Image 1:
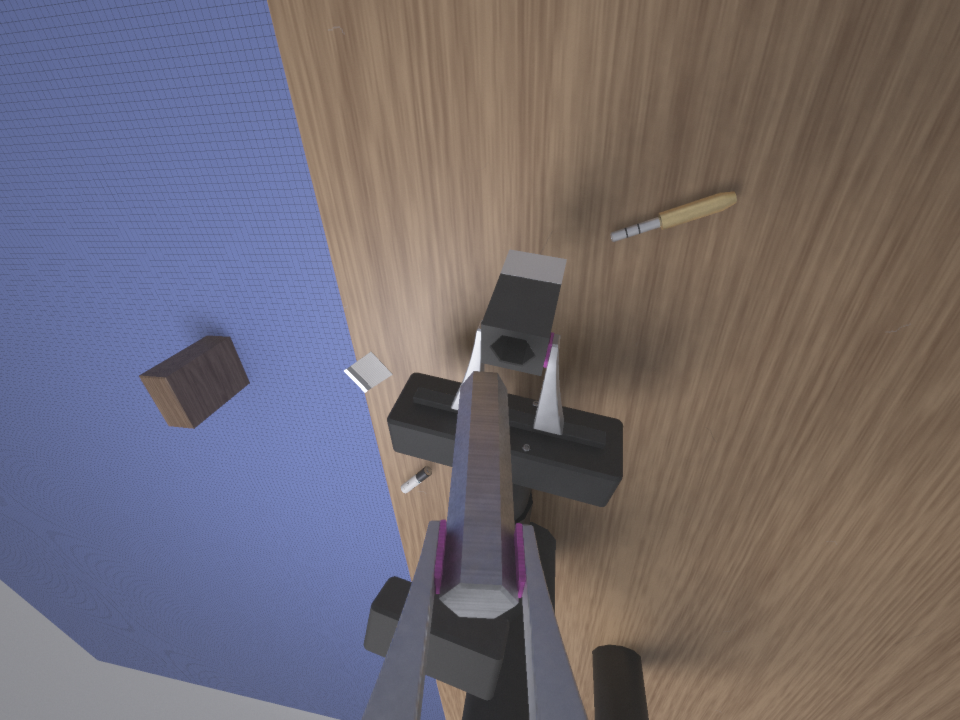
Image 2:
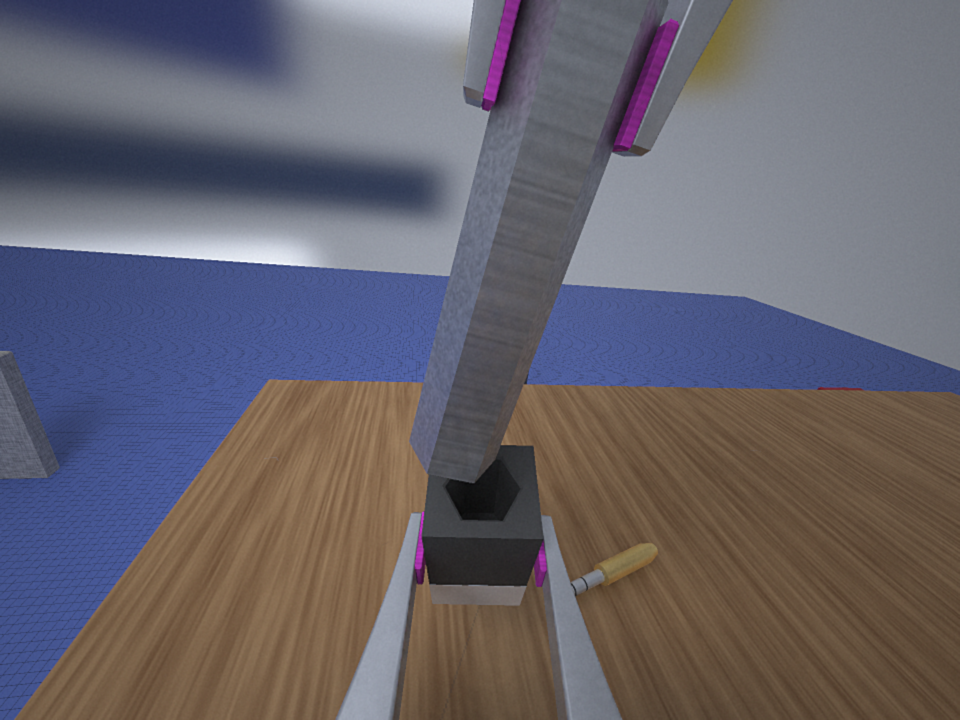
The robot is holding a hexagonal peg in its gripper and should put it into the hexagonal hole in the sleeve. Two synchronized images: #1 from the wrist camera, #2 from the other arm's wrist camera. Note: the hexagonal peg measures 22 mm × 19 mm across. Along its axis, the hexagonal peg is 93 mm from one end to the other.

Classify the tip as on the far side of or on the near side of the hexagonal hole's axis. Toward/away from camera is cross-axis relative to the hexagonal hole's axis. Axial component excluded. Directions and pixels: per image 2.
near side
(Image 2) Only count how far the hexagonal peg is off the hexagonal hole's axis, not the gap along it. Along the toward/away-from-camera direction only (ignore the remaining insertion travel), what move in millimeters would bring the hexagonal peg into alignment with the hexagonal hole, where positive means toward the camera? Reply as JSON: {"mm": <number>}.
{"mm": -3.2}
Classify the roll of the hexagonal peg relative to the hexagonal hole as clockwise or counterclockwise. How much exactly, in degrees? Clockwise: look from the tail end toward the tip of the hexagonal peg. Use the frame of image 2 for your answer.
1.1° clockwise
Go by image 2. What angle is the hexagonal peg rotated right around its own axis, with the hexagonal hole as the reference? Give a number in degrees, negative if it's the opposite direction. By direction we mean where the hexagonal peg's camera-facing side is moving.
-1.1
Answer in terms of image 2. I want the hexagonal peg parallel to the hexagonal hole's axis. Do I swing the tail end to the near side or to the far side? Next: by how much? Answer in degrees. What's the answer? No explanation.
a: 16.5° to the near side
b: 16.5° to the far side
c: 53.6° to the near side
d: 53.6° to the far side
a
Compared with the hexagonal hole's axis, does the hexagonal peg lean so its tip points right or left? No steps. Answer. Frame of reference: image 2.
left
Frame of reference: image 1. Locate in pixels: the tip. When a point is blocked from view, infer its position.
(484, 386)
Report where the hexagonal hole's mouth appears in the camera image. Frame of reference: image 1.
(512, 351)
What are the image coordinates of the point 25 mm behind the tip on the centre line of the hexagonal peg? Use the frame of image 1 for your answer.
(483, 424)
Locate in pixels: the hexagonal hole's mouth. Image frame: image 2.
(482, 486)
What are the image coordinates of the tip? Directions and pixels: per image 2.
(451, 453)
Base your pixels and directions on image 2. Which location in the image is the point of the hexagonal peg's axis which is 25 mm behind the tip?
(478, 368)
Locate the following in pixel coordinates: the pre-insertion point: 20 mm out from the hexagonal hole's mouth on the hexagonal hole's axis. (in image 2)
(486, 447)
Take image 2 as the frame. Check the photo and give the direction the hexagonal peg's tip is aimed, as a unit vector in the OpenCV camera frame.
[-0.27, 0.86, 0.43]
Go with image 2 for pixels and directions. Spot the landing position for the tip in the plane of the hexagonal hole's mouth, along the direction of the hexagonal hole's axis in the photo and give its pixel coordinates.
(452, 496)
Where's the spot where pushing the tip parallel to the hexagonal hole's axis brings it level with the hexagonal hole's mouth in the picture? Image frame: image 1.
(495, 351)
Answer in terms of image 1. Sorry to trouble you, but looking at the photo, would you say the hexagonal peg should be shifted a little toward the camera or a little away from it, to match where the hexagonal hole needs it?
toward
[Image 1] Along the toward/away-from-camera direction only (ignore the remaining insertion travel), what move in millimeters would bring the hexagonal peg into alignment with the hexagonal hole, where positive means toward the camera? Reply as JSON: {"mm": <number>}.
{"mm": 4.3}
